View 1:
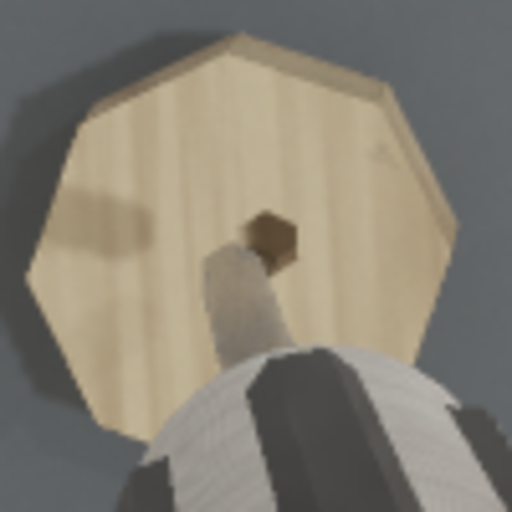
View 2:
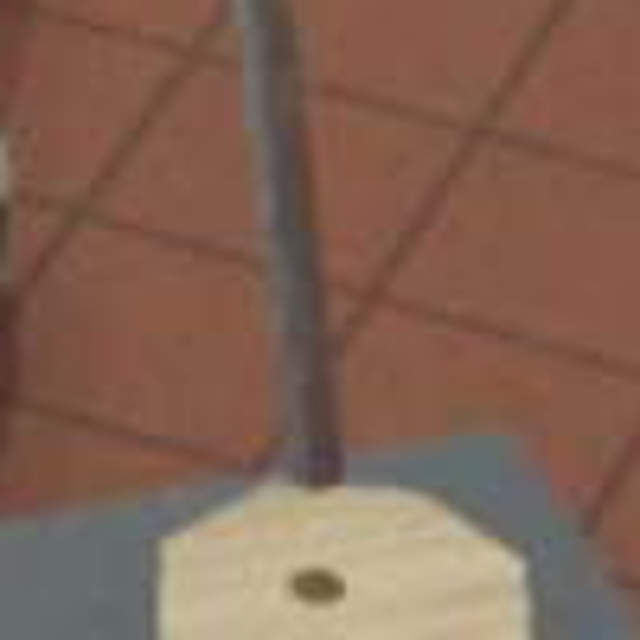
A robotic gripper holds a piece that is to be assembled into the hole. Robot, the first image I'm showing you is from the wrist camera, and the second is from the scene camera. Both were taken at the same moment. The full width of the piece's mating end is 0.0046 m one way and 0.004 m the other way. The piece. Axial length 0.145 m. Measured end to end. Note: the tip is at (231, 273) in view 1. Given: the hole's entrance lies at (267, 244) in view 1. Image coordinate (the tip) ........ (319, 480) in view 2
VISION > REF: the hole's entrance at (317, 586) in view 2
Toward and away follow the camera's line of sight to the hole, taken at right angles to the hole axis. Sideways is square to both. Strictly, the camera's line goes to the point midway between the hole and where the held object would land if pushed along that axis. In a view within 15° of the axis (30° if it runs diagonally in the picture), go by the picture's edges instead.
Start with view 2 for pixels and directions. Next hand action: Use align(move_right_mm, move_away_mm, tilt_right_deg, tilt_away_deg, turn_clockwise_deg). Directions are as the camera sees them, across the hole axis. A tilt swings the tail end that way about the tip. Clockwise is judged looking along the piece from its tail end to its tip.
align(0.5, 1.5, 10, -6, -4)

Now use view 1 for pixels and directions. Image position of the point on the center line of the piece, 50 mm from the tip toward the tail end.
(271, 402)

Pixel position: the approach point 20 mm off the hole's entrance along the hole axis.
(233, 322)

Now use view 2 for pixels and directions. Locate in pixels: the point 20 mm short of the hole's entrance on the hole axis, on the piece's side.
(335, 387)

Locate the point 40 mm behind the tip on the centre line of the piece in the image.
(266, 31)

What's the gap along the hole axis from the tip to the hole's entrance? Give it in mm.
11.9 mm

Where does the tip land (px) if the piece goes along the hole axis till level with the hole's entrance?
(309, 597)

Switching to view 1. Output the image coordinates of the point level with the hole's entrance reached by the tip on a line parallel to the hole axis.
(251, 229)

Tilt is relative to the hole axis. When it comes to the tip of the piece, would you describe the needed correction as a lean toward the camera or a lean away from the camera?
Toward
